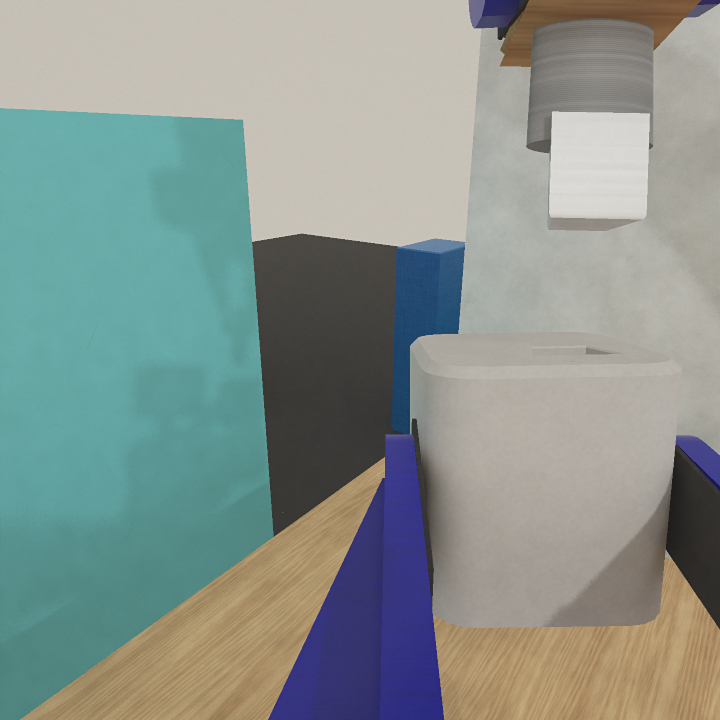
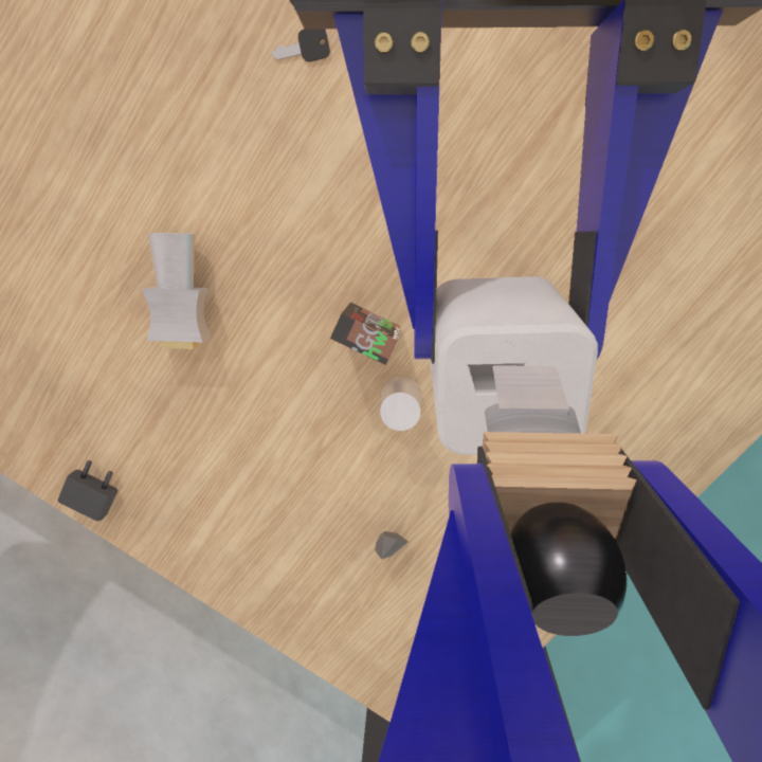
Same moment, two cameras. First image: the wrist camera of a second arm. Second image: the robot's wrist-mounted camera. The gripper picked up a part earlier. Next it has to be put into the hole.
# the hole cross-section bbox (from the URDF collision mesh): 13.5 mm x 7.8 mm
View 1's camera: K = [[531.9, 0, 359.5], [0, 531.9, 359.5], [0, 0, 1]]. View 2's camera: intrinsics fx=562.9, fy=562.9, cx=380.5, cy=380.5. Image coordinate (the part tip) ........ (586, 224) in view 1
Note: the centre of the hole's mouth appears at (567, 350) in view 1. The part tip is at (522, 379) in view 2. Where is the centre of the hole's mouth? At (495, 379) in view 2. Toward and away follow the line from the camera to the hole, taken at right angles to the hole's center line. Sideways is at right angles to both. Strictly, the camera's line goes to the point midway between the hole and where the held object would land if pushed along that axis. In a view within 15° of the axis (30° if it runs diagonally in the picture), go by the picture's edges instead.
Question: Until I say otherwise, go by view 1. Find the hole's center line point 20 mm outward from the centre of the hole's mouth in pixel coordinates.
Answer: (574, 219)
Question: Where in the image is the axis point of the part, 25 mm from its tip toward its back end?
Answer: (592, 37)
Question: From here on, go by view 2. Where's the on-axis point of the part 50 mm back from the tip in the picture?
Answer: (572, 607)
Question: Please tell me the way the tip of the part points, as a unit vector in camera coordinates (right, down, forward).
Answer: [0.07, -0.60, 0.80]
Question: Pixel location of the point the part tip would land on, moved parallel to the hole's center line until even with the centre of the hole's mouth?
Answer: (506, 342)
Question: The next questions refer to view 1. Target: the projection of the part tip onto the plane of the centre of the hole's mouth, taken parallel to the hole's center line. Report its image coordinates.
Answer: (579, 361)
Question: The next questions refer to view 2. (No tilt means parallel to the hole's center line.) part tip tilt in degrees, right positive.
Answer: 6
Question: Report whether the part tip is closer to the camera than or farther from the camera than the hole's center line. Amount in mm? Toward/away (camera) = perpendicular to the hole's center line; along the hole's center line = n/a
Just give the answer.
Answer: closer, 8.0 mm
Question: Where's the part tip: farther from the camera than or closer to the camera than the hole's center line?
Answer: closer
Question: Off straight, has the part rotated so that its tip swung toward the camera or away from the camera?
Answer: Toward the camera
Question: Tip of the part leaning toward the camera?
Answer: Yes
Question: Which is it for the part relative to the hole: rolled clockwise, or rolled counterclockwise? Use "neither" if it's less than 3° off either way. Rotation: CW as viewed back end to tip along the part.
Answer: neither
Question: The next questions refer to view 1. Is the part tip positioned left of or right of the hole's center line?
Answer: right
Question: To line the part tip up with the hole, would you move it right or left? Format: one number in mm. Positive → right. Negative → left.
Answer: -1.6
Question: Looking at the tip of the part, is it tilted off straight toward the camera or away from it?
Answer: Toward
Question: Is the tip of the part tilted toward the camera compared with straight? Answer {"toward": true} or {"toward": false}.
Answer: {"toward": true}
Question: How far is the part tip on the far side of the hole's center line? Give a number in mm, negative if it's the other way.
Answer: -9.5
